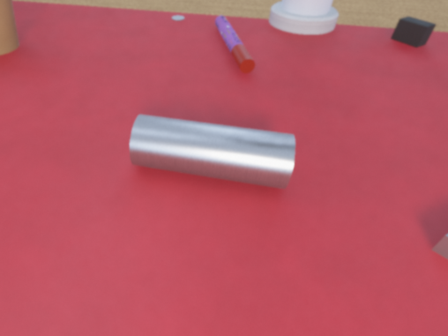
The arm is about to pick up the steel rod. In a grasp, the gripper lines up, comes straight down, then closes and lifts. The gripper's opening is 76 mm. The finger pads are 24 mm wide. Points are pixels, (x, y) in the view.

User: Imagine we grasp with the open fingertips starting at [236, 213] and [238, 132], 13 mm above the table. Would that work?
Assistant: Yes
